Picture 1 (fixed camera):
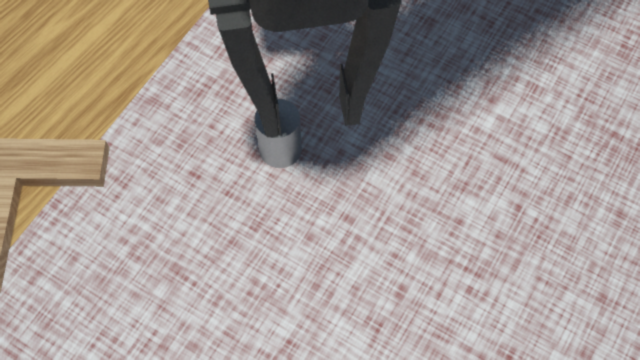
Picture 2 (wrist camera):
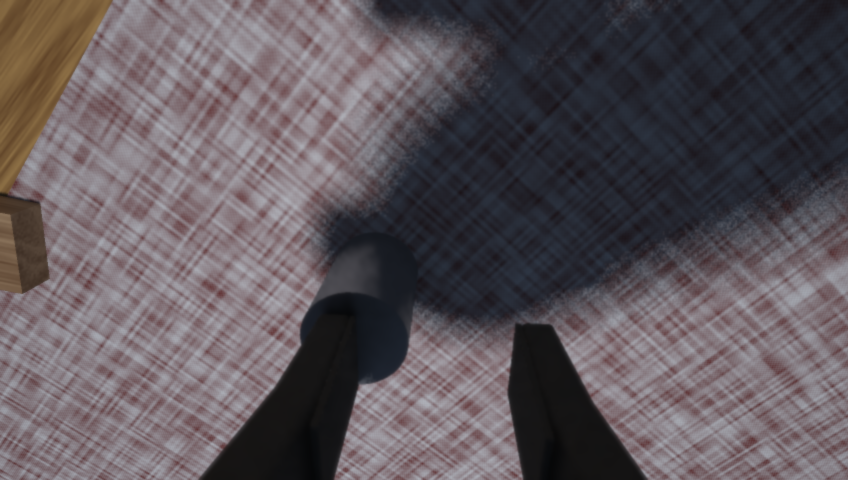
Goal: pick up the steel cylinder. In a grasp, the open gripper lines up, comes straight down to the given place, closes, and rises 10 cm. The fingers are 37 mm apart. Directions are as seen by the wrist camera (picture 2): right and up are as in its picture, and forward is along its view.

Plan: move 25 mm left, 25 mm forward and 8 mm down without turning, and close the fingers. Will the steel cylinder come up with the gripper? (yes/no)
no

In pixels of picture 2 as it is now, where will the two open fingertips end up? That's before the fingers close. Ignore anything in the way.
(284, 358) and (408, 363)

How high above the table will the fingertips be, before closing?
21 mm

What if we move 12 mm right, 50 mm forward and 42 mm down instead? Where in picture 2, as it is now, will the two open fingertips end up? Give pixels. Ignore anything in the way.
(412, 435) and (518, 440)

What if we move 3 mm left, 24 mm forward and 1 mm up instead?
(360, 330) and (486, 335)

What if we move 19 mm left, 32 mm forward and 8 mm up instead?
(311, 302) and (429, 307)

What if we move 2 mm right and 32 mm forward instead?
(380, 326) and (498, 331)

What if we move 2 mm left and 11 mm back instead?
(341, 363) and (510, 371)

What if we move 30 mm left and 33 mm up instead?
(234, 217) and (386, 223)

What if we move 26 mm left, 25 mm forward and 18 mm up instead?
(282, 269) and (406, 275)
